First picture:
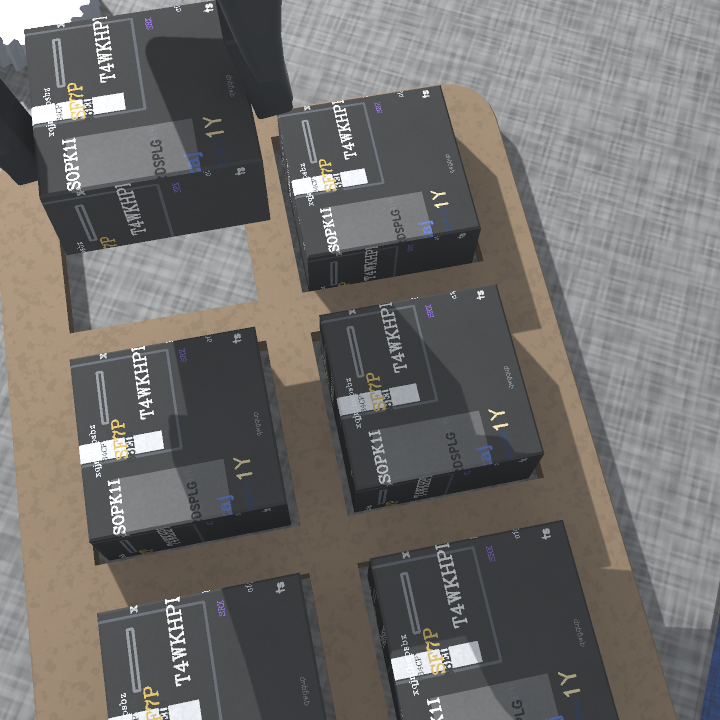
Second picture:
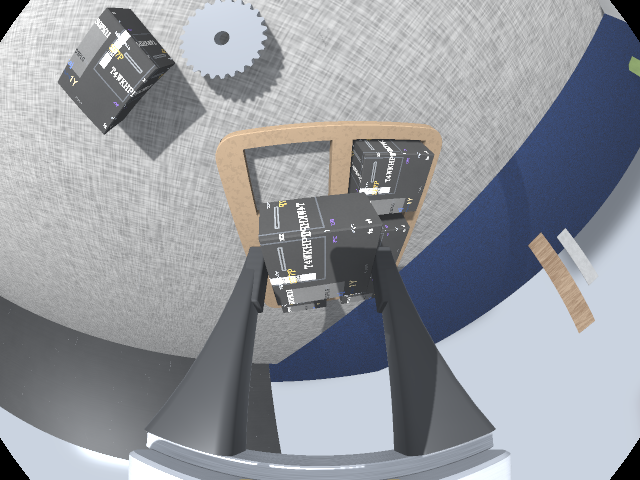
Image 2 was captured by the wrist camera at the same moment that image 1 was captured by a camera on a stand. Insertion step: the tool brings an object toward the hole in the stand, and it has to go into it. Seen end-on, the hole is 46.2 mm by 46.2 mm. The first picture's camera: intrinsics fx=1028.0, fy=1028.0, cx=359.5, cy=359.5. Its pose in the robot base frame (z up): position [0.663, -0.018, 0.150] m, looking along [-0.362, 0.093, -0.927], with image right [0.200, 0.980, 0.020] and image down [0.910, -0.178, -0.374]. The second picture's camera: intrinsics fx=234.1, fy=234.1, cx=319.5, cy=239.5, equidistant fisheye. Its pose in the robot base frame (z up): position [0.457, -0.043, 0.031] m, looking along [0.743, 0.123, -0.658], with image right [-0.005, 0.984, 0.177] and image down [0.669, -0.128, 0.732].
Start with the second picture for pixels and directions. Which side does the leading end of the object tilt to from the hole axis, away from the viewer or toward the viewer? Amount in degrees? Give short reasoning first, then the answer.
If it were straight, the object would be seen about 47° from end-on
It's seen about 44° from end-on
Its back end leans 47 - 44 = 3° toward the viewer, so its leading end points away from the viewer
Final answer: away, 3°

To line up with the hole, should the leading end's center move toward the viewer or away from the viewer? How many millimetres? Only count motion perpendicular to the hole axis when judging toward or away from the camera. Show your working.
The second picture: leading end at [314, 235], hole at [290, 180]
The first picture: leading end at [157, 157], hole at [152, 234]
Let g be the gap along the axis, d the offset away from the second picture's camera, and s the offset to the right in the second picture
s ≈ 6.6 mm
In the second picture it looks 25.7 mm out along the axis: 0.55 g + 0.84 d - 0.04 s = 25.7
In the first picture it looks 15.4 mm out along the axis: 0.51 g - 0.86 d - 0.05 s = 15.4
Solving: g = 39.4 mm, d = 5.1 mm
Final answer: toward, 5.1 mm
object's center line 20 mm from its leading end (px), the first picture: [140, 95]
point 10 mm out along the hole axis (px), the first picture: [146, 214]
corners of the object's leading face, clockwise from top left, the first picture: [53, 98], [237, 69], [267, 219], [69, 254]
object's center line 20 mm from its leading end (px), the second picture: [322, 269]
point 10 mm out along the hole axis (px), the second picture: [292, 191]
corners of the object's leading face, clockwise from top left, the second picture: [261, 203], [362, 192], [354, 258], [276, 269]
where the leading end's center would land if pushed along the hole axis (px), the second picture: [303, 185]
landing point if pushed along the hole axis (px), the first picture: [183, 245]
